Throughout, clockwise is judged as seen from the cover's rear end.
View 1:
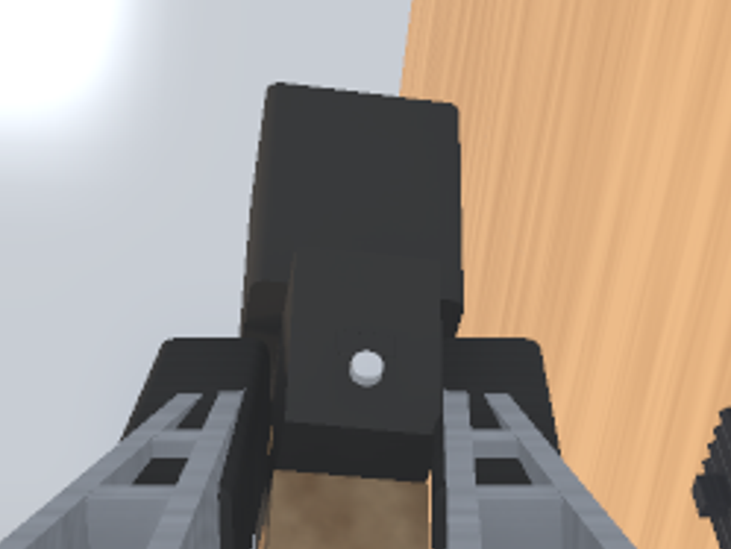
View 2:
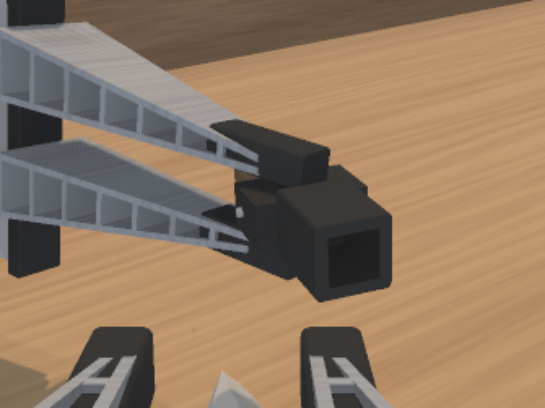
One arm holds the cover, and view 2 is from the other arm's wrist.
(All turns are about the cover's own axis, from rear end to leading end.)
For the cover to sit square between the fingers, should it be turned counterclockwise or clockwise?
Counterclockwise
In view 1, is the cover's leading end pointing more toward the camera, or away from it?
Away
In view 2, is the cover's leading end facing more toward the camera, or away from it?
Toward
